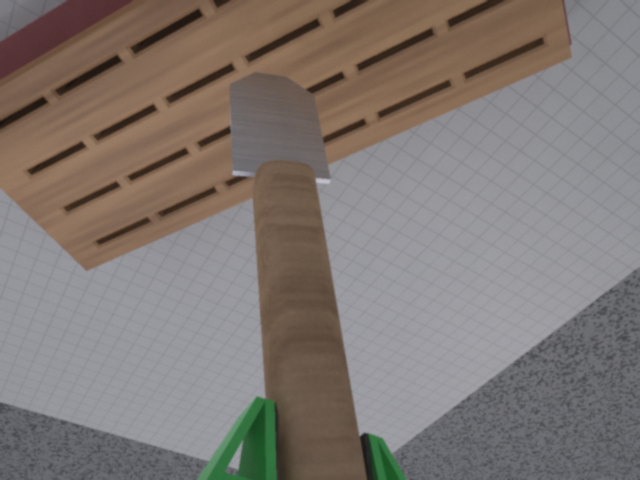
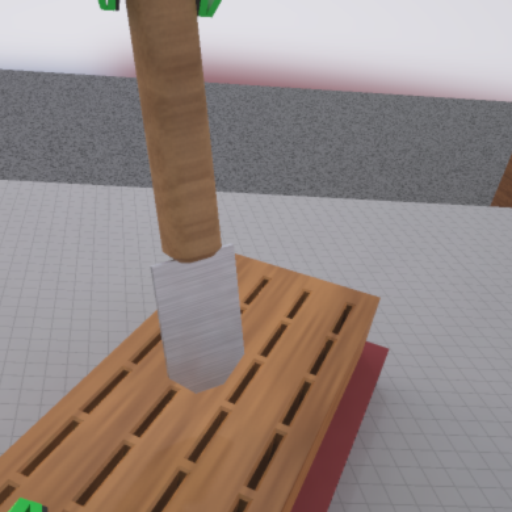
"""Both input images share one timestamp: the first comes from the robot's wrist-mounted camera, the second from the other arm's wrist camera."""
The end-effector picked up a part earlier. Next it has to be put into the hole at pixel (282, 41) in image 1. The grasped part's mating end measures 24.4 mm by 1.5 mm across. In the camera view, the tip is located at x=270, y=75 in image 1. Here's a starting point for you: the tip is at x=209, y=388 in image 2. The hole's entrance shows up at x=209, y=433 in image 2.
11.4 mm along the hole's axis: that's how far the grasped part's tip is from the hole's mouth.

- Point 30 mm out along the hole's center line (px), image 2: x=224, y=352
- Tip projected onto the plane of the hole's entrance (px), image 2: x=204, y=417
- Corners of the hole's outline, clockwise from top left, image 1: x=244, y=57, x=317, y=18, x=321, y=26, x=248, y=63
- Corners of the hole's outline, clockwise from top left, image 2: x=222, y=408, x=229, y=410, x=195, y=460, x=187, y=457
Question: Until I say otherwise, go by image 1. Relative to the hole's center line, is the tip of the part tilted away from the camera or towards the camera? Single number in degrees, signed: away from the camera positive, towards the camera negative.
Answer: -14
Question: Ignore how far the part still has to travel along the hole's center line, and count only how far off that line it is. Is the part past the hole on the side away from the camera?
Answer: Yes
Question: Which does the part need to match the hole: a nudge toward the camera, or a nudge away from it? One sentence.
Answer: It needs a nudge toward the camera.
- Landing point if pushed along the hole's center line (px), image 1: x=272, y=62
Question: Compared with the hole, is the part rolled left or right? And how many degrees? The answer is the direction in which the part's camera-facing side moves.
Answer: 39° right
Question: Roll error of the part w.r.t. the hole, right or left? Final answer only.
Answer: Right
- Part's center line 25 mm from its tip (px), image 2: x=199, y=312
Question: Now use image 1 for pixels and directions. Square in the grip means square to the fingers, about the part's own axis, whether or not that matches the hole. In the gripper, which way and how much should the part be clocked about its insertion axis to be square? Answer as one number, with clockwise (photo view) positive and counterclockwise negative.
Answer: 17°
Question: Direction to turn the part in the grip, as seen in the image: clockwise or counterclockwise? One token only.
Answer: clockwise
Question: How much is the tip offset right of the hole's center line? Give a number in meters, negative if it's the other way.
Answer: -0.0021
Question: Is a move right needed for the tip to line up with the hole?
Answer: Yes
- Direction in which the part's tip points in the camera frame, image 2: [0.16, 0.90, 0.40]
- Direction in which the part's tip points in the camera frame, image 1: [-0.13, -0.79, 0.60]
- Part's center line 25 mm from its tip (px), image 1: x=277, y=131
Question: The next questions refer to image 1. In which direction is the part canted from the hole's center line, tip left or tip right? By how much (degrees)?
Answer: 8° left
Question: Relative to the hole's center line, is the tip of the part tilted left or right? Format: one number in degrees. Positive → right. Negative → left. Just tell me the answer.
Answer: -8
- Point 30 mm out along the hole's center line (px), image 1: x=278, y=77
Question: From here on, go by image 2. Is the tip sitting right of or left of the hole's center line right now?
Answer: Left
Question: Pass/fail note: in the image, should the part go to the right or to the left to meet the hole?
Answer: To the right
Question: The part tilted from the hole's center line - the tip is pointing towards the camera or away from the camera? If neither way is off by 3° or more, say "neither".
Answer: Towards
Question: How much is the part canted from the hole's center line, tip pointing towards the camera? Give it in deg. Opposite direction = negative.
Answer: 6
